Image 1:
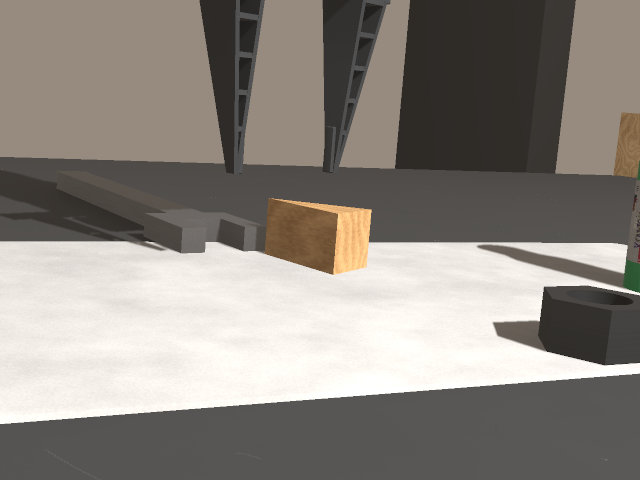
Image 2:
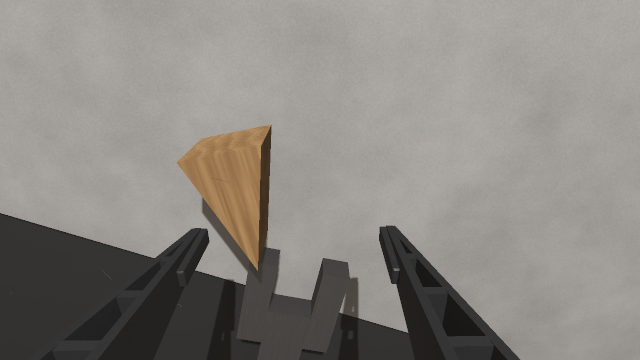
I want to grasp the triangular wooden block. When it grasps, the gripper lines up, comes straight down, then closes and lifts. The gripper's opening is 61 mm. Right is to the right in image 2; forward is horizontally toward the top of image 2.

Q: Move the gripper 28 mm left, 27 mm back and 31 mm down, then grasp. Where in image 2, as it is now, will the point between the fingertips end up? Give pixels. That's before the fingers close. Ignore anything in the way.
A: [240, 246]

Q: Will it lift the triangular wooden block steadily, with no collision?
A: Yes.
